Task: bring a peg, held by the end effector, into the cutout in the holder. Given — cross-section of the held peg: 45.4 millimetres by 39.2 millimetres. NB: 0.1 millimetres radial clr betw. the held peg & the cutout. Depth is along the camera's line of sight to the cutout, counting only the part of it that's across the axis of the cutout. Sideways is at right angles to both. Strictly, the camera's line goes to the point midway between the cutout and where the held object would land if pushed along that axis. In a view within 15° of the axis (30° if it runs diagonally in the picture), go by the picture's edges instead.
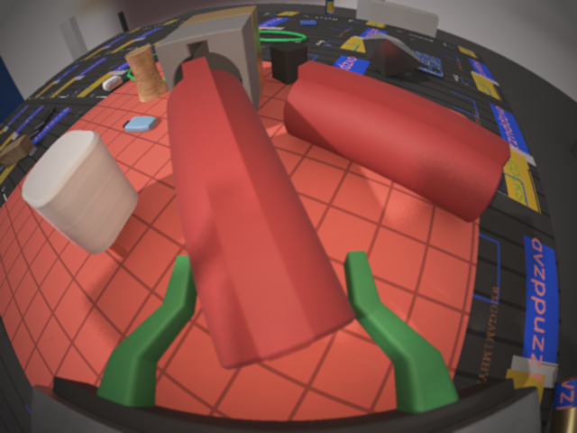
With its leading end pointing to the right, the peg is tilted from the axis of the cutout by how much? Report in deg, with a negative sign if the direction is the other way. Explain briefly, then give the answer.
Leading end at (206, 104)
50 mm back along its center line: (230, 182)
If it were straight, that would be at (177, 182)
The difference has a component of 49.5 px to the right
At about 2.81 px/mm, that's 49.5 / 2.81 = 17.6 mm
Its tail end leans asin(17.6 / 50) = 21° that way, so its leading end points to the left
So: -21
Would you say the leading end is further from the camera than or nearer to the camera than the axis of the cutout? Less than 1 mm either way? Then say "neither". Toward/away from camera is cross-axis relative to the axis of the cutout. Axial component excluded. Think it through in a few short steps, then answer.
Leading end at (206, 104), cutout at (207, 85)
Gap along the axis ≈ 21.9 mm
Pushed straight in, it lands at (215, 84)
Its miss has a component of 4.5 px nearer to the camera
Scale that way ≈ 1.57 px/mm
Offset = 4.5 / 1.57 = 2.9 mm
So: Nearer
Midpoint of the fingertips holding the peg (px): (269, 262)
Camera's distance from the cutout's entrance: 14.7 cm
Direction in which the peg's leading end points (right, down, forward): [-0.37, -0.83, 0.42]
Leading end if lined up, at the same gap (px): (197, 106)
